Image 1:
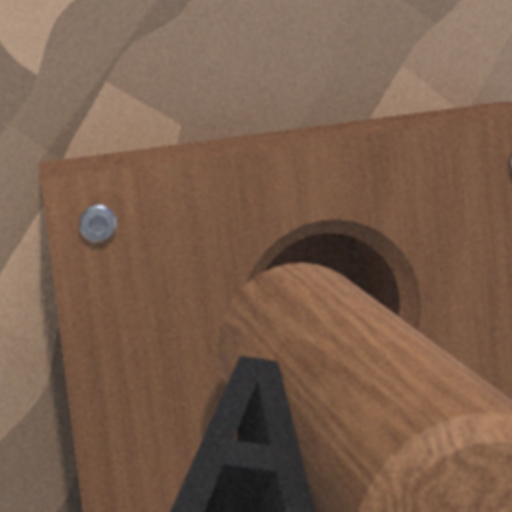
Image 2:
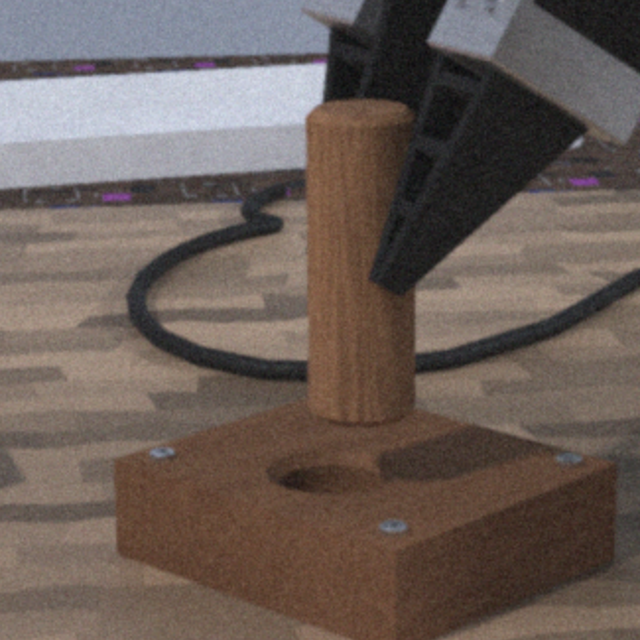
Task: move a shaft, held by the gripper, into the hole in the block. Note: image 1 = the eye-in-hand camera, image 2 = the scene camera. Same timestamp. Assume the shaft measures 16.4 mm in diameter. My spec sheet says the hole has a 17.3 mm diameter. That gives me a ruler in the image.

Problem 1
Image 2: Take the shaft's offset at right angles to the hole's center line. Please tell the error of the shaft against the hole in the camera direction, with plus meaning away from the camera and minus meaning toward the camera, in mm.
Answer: -6 mm
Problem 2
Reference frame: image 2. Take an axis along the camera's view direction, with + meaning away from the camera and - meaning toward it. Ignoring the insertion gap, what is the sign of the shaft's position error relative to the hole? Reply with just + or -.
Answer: -
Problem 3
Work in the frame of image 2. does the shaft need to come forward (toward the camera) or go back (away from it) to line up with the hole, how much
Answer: back, 6 mm
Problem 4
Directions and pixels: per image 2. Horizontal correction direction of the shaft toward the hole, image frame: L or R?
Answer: L
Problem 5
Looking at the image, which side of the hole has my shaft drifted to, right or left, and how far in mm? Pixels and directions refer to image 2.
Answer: Right, 5 mm
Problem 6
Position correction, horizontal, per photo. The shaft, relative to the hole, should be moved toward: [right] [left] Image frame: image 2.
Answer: Left
